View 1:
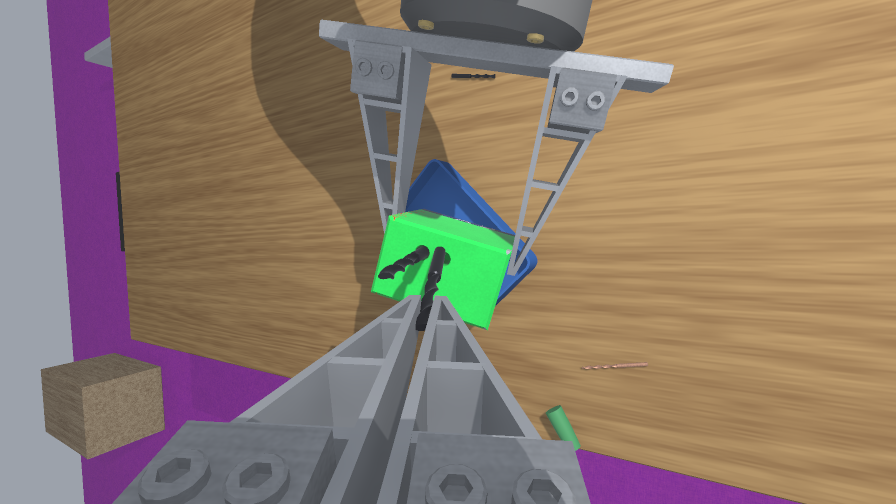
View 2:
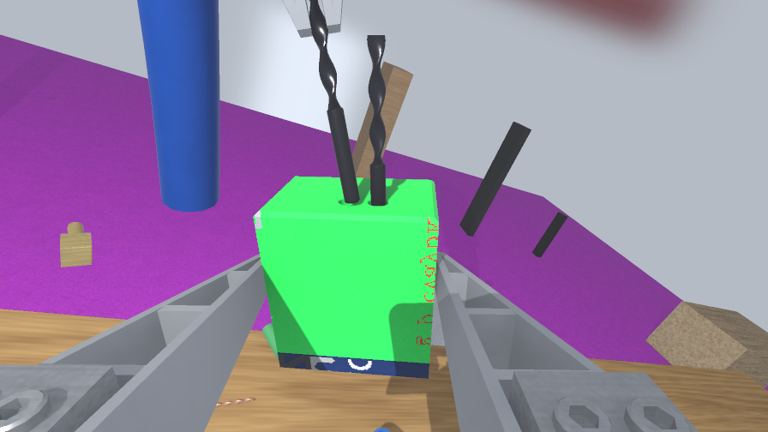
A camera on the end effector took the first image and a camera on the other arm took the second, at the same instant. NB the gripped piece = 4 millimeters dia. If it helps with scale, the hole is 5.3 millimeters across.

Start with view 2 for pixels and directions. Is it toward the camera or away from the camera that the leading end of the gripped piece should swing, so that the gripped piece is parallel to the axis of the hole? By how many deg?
11° away
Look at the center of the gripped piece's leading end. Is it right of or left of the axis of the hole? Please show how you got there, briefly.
Leading end at (352, 202), hole at (348, 201)
Gap along the axis ≈ 0.9 mm
Pushed straight in, it lands at (352, 205)
Its miss has a component of 3.8 px right
Scale that way ≈ 3.87 px/mm
Offset = 3.8 / 3.87 = 1.0 mm
=> right
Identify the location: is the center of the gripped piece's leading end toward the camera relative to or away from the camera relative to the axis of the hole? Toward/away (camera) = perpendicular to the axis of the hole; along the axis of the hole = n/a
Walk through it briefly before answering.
View 2: leading end at (352, 202), hole at (348, 201)
View 1: leading end at (440, 251), hole at (442, 259)
Let g be the gap along the axis, d the offset away from view 2's camera, and s the offset to the right in view 2
s ≈ 1.0 mm
In view 2 it looks -0.3 mm out along the axis: 0.93 g + 0.38 d = -0.3
In view 1 it looks -2.8 mm across the axis (down is positive): 0.71 d - 0.7 s = -2.8
Solving: g = 0.9 mm, d = -3.0 mm
=> toward
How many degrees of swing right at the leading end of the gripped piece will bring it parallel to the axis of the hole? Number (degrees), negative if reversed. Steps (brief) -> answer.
Leading end at (352, 202)
30 mm back along its center line: (328, 77)
If it were straight, that would be at (346, 75)
The difference has a component of 18.6 px left
At about 4.46 px/mm, that's 18.6 / 4.46 = 4.2 mm
Its rear end leans asin(4.2 / 30) = 8° that way, so its leading end points right
=> -8
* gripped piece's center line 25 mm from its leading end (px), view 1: (433, 280)
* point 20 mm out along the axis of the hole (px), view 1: (429, 270)
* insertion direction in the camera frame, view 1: [0.19, -0.15, 0.97]
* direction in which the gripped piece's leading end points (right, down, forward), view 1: [0.06, -0.34, 0.94]
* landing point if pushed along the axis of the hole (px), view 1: (440, 250)
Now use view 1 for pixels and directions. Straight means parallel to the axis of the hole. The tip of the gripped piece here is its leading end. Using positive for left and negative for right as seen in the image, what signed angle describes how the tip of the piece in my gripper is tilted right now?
7°
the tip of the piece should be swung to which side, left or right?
right
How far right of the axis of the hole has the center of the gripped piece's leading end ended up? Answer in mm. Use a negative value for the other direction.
-0.8
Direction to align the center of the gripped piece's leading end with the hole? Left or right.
right
